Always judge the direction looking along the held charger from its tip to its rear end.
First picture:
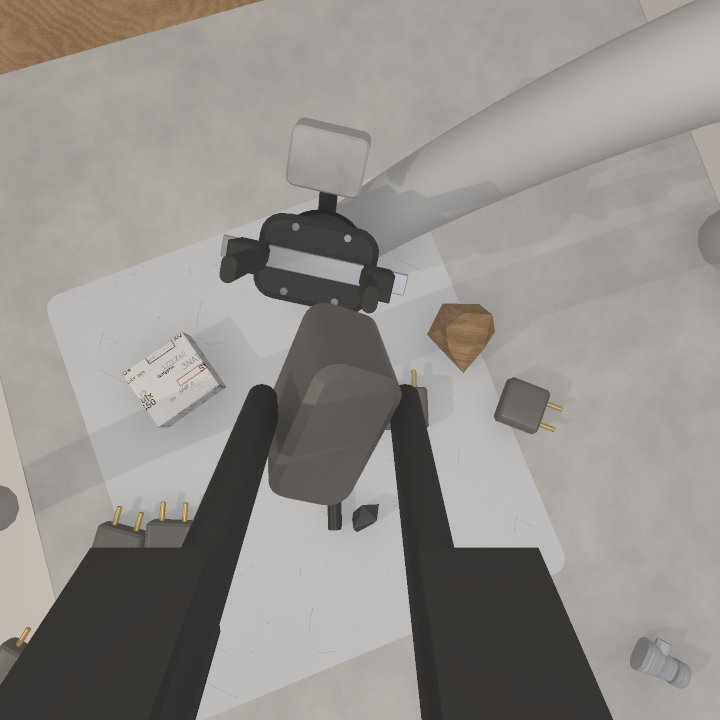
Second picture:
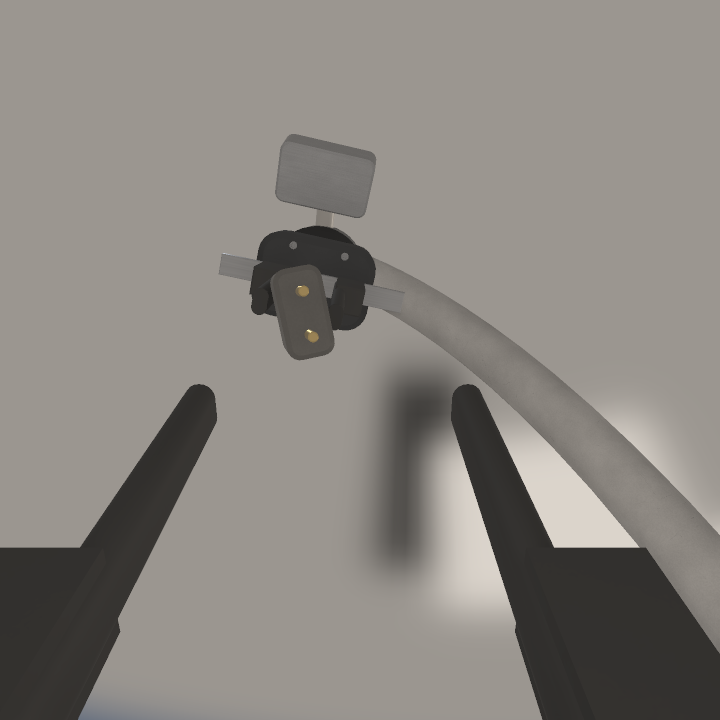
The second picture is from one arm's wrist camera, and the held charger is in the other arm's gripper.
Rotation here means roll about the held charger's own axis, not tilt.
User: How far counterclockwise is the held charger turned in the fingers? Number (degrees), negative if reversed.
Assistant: 23.4

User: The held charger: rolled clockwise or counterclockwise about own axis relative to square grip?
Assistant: Counterclockwise

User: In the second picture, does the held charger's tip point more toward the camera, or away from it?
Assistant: Toward
